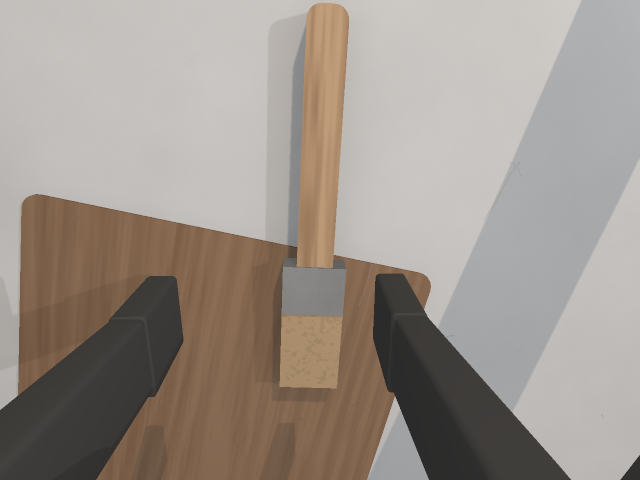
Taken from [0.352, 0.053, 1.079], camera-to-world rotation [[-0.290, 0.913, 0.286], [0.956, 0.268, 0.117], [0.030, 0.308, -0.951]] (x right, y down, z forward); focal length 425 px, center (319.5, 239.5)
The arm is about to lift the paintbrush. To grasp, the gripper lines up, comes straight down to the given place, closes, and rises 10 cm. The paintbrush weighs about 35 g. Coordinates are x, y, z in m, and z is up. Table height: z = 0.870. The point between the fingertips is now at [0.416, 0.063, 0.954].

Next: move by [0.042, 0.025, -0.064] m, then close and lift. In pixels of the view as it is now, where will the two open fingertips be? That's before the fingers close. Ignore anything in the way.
[249, 335] and [374, 334]

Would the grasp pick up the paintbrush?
No

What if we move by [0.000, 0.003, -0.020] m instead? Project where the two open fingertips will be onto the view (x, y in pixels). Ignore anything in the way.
[204, 286] and [373, 284]

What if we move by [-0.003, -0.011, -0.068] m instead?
[198, 232] and [331, 231]

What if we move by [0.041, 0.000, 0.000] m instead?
[157, 410] and [336, 407]
